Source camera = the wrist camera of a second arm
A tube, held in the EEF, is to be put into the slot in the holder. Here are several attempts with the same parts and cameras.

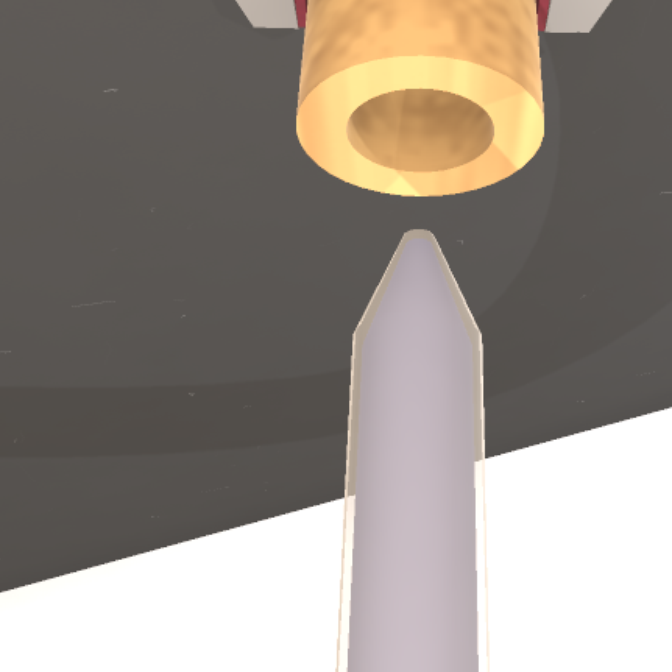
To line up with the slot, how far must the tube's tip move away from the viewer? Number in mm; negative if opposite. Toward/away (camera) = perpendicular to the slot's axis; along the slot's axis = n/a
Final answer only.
0
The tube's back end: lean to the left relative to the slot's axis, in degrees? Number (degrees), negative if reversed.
0
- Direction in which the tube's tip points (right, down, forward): [0.00, -0.81, 0.58]

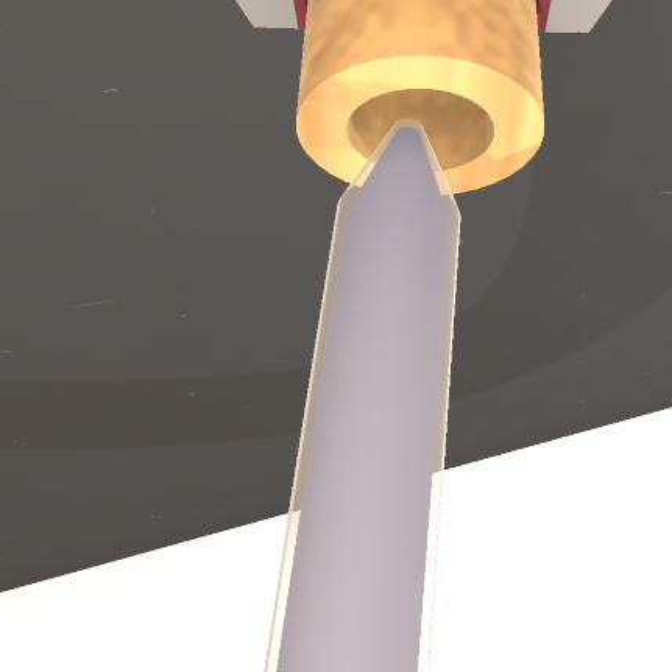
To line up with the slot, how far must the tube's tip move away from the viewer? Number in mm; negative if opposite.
+2
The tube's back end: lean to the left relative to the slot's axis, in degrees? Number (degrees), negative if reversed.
+4
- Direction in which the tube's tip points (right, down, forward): [0.07, -0.77, 0.63]

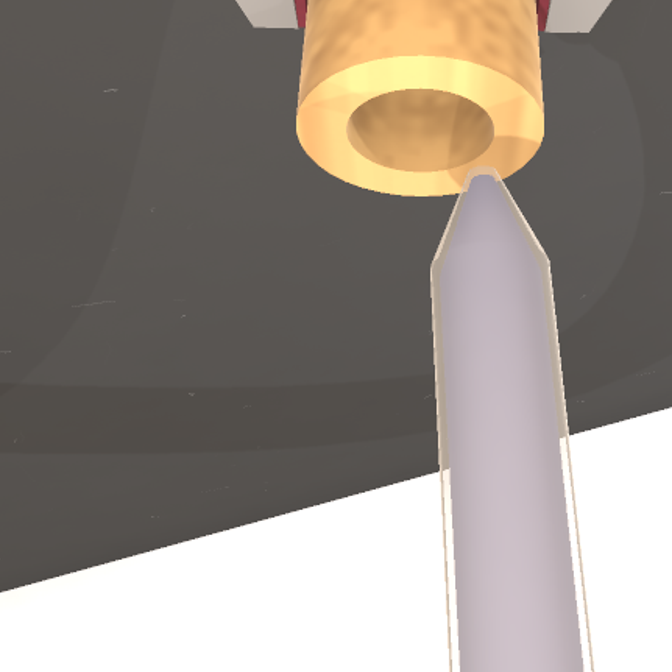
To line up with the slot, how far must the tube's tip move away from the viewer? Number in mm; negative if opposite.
-2
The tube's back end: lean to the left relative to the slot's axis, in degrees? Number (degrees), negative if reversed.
-3
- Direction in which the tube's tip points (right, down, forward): [-0.05, -0.85, 0.52]
